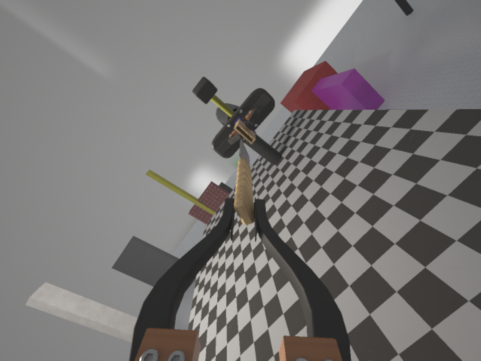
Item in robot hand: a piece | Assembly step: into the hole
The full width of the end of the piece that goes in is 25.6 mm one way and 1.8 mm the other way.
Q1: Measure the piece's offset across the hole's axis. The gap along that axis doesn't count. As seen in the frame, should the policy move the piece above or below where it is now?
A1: Above
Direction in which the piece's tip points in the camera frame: [0.02, -0.41, 0.91]

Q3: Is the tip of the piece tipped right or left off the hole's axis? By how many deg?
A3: Left, 1 degree
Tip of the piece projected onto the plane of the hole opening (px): (245, 144)
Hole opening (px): (244, 134)

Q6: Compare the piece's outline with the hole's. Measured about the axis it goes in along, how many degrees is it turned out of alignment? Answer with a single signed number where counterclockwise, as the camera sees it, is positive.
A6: -25 degrees
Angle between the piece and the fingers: 7 degrees
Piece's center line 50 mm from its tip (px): (244, 159)
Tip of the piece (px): (245, 147)
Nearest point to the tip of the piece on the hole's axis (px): (244, 136)

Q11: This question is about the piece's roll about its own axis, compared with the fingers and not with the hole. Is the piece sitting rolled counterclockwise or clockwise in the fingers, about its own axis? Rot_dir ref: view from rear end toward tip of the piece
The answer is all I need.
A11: Counterclockwise
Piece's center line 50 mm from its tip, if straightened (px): (244, 160)

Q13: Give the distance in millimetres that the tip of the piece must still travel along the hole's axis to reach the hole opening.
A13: Hard to tell from nearly end-on: roughly 2 to 31 mm. A look from the side would settle it.
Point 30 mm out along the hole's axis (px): (244, 139)
